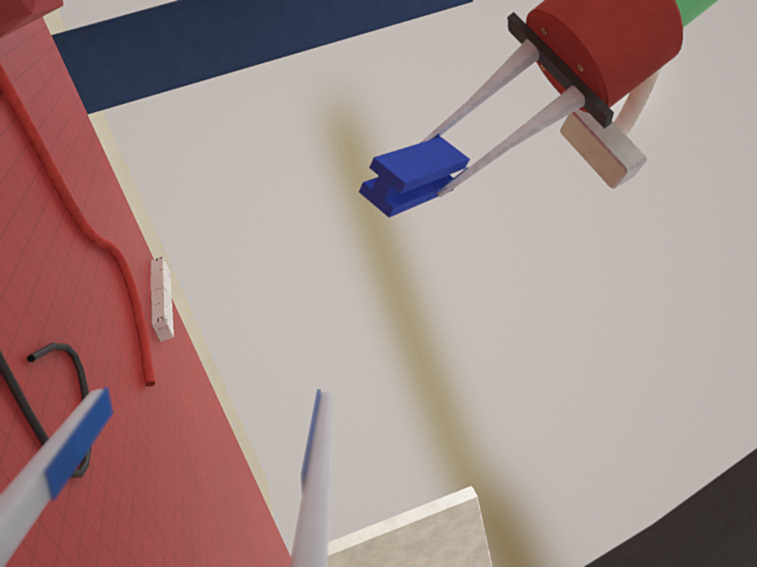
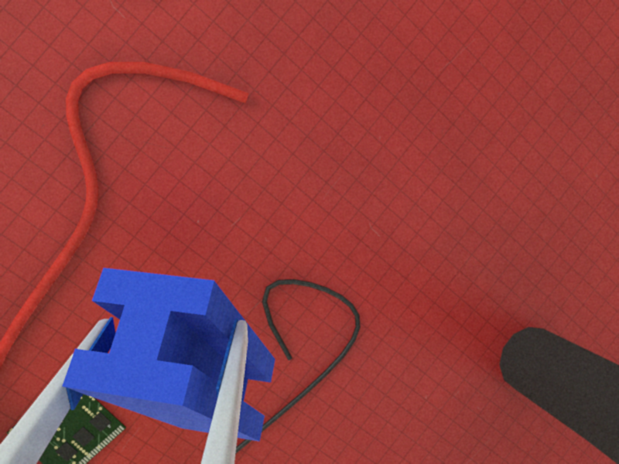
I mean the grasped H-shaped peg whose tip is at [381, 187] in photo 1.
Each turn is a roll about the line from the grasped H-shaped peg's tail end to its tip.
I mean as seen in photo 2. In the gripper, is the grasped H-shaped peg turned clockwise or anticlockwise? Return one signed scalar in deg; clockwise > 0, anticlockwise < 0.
8

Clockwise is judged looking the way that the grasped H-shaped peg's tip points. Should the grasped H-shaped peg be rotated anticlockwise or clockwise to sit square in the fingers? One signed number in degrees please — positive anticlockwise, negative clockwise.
8
